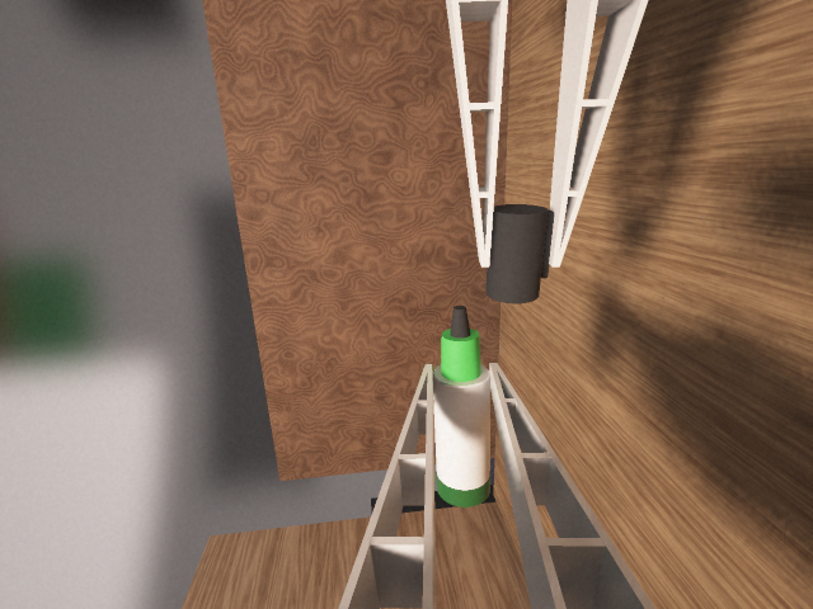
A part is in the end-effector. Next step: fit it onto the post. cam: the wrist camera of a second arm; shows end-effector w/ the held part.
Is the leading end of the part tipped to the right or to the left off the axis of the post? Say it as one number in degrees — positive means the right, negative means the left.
-3
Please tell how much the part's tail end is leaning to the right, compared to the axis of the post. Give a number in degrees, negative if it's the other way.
3
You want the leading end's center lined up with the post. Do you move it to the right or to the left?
left
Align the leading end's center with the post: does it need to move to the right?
no
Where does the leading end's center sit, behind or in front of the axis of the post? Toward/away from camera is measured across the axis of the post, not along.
behind
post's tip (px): (459, 307)
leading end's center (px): (512, 294)
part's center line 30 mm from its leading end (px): (518, 211)
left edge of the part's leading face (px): (485, 293)
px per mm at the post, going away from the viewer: 0.9
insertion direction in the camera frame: [0.06, 0.95, 0.31]
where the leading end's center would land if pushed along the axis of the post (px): (511, 301)
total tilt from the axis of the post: 5 degrees
